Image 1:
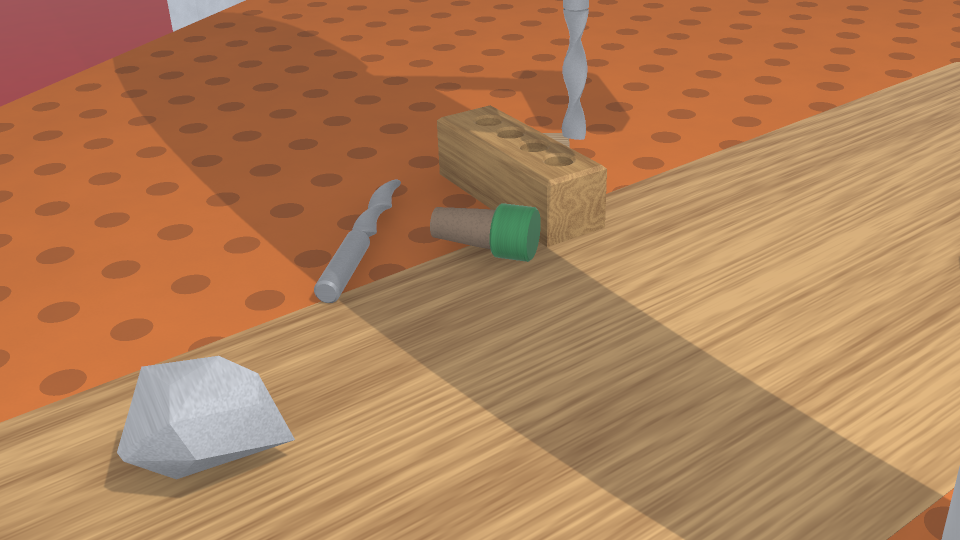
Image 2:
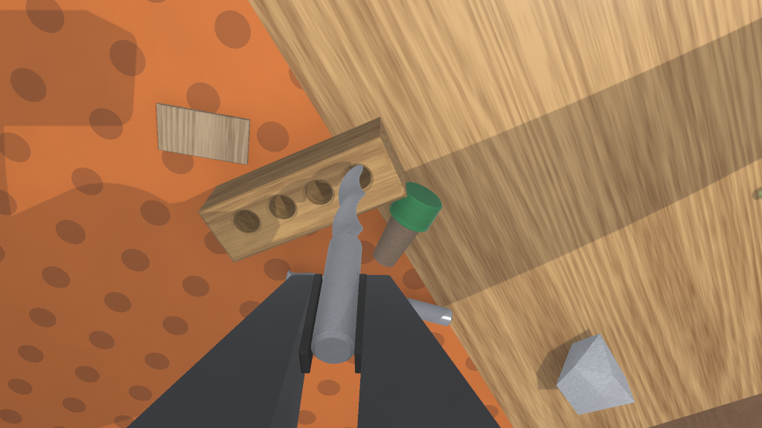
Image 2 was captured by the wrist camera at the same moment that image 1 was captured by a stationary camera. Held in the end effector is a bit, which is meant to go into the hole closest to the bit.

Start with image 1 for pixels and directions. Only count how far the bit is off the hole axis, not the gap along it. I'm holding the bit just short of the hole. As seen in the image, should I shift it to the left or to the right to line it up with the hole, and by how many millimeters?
To the left, 7 mm

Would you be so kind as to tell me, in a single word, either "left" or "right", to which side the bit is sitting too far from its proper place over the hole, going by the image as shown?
right

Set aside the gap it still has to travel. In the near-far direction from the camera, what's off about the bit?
It's too far from the camera.
